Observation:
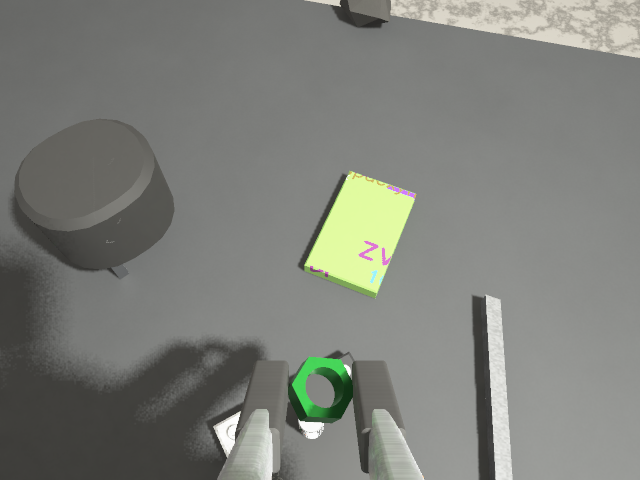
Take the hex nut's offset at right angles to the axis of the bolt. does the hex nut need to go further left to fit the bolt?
yes

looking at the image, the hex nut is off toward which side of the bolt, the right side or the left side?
the right side

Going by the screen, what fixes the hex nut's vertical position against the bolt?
Bring it higher

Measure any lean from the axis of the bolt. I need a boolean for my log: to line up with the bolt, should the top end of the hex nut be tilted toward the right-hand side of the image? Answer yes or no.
no

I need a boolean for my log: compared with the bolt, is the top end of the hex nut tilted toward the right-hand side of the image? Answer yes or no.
yes
